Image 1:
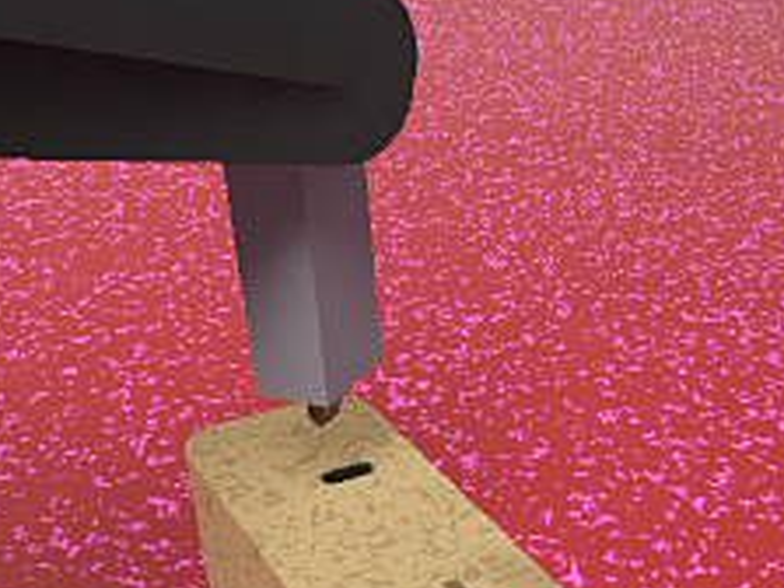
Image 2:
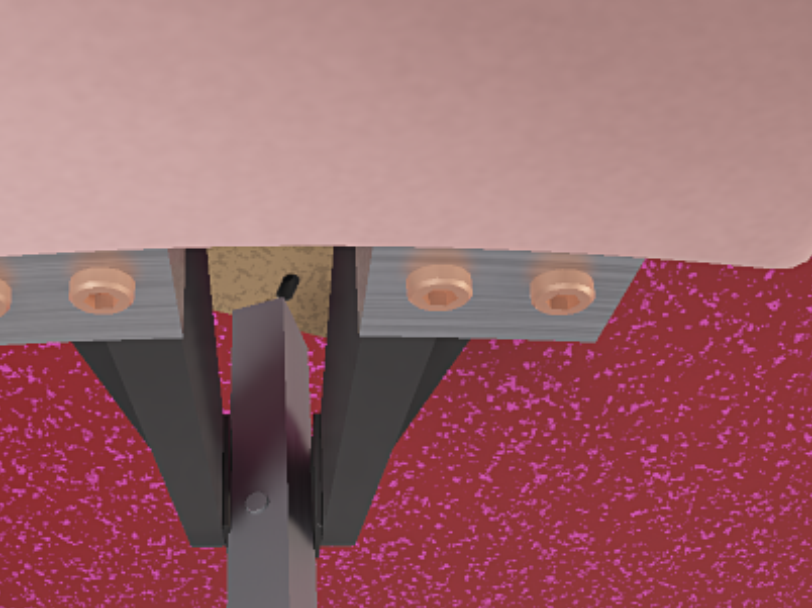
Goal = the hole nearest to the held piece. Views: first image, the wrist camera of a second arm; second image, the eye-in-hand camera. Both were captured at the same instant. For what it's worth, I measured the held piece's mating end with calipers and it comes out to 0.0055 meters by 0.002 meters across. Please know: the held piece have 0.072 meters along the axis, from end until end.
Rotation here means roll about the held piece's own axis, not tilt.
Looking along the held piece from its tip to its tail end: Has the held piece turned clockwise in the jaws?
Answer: Yes
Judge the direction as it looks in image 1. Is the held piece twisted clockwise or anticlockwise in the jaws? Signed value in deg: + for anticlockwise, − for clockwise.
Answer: 19
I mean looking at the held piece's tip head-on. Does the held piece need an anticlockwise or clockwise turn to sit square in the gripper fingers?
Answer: Anticlockwise
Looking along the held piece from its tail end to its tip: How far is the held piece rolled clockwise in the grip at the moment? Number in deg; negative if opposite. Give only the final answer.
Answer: -19
